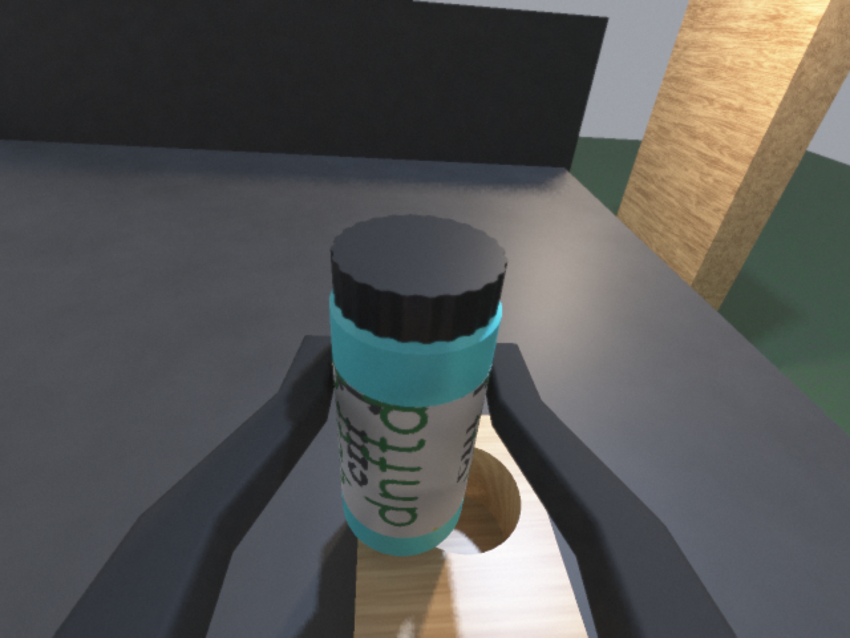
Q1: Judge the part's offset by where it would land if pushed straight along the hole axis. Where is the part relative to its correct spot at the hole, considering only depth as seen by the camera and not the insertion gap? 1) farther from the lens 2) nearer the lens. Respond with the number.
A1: 2

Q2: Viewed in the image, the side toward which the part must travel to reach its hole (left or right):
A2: Right

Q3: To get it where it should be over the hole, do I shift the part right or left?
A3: right
